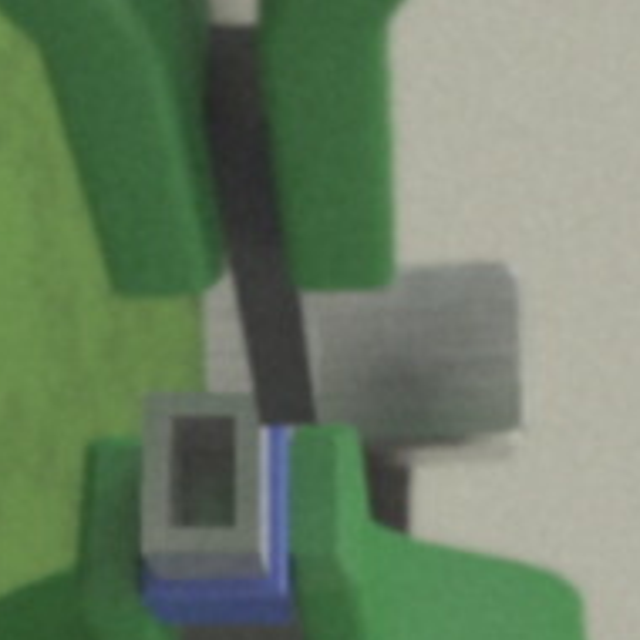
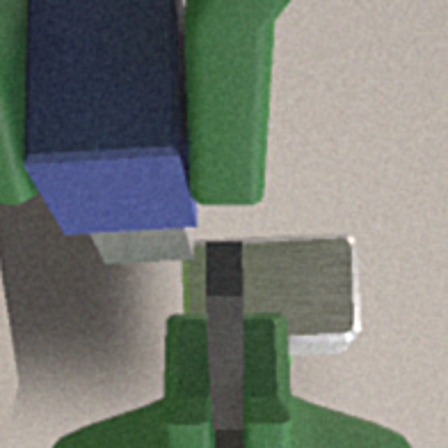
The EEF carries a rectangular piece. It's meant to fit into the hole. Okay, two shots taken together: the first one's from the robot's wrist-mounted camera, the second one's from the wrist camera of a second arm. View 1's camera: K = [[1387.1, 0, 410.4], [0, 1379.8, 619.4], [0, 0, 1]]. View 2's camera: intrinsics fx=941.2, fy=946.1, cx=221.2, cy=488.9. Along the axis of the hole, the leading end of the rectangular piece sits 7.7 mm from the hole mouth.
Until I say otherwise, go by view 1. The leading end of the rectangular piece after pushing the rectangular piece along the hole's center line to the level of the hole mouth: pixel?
[294, 416]

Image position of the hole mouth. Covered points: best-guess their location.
[201, 470]

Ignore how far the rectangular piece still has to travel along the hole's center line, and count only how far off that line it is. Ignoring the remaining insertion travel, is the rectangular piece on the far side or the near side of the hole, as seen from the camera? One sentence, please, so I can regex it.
It is on the far side.

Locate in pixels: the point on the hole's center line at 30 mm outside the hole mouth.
[147, 319]

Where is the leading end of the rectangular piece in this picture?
[290, 382]

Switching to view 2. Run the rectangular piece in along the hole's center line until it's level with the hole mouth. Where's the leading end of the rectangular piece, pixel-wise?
[218, 239]

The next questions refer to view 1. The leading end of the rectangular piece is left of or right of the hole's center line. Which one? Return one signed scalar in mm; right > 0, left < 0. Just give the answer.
7.7

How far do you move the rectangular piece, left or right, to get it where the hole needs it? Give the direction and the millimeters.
7.7 mm left

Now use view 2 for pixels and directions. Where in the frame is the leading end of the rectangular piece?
[224, 268]

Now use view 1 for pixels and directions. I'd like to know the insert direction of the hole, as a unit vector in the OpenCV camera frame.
[-0.05, 0.17, 0.98]

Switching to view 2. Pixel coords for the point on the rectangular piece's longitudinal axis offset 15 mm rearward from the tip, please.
[226, 351]

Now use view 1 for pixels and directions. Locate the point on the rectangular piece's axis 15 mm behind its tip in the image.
[266, 228]

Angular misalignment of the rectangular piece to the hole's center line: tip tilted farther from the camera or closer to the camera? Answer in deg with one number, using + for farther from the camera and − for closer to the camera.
-19.6

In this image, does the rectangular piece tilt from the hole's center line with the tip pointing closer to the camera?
Yes

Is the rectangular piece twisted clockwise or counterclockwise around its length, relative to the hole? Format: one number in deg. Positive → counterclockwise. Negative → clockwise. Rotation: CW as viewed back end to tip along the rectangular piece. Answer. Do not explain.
0.0

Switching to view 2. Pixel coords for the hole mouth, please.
[149, 202]
